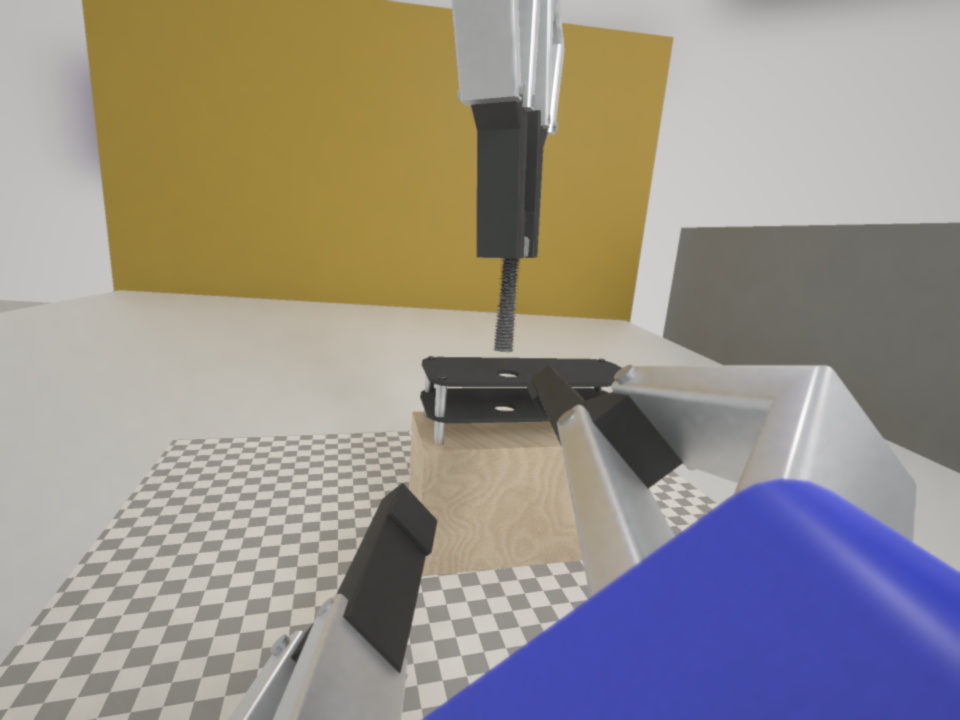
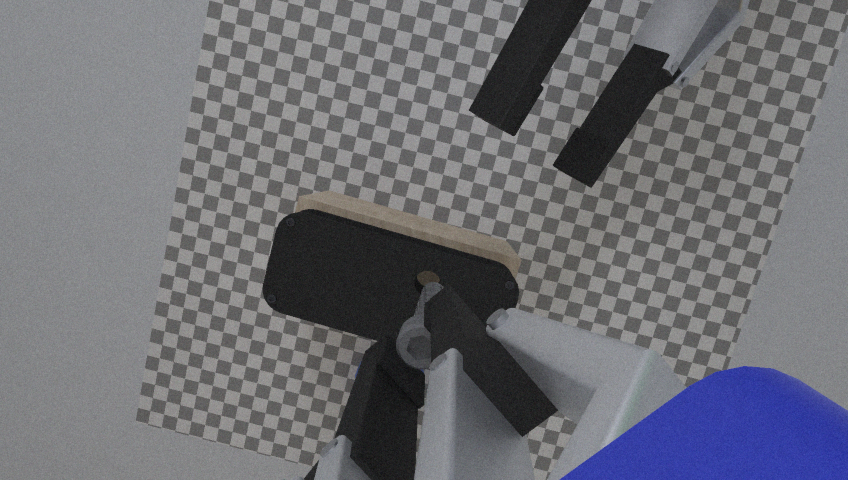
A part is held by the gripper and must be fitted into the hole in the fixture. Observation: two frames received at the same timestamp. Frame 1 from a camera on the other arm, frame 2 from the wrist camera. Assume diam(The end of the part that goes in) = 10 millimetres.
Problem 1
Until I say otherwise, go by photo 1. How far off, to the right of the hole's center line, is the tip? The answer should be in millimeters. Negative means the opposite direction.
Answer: -3.2
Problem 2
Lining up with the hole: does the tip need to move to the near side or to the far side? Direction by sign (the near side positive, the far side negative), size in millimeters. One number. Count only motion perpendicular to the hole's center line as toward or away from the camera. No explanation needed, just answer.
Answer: -0.7
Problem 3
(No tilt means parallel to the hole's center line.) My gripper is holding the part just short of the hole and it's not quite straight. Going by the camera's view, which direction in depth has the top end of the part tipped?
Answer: Away from the camera
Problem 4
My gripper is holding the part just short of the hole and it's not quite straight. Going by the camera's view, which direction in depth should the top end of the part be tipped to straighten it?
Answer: Toward the camera
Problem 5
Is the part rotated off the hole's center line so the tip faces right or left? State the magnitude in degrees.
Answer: 0 degrees
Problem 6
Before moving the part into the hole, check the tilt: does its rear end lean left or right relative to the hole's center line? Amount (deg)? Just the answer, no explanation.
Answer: 0 degrees
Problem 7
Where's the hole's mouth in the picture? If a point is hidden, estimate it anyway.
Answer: (507, 373)
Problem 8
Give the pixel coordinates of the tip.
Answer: (503, 350)
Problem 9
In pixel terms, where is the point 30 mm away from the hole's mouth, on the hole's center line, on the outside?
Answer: (513, 312)
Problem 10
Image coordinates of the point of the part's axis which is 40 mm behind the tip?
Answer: (510, 266)
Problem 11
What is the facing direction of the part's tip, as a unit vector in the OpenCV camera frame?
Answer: [-0.08, 0.99, 0.15]
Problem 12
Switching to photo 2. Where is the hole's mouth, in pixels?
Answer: (427, 284)
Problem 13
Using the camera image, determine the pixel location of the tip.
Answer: (433, 292)
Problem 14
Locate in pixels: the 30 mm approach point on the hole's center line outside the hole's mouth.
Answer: (424, 301)
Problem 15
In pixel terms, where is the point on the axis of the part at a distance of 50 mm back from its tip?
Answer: (421, 343)
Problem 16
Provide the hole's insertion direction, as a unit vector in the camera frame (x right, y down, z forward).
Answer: [0.05, -0.14, 0.99]
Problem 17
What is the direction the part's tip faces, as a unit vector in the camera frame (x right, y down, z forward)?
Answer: [0.10, -0.22, 0.97]
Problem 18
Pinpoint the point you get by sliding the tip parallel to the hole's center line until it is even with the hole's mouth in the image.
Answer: (434, 286)
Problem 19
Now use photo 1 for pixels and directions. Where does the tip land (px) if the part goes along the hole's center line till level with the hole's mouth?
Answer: (501, 373)
